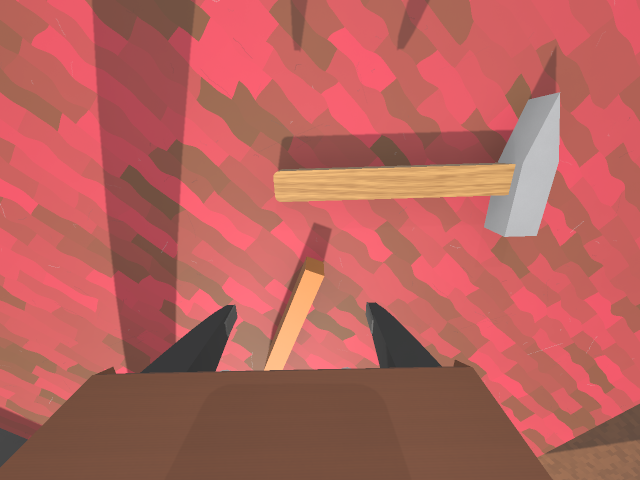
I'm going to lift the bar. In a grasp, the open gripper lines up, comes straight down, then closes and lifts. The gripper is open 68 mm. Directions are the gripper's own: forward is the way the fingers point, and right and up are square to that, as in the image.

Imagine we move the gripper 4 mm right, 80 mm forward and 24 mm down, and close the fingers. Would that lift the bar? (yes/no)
no
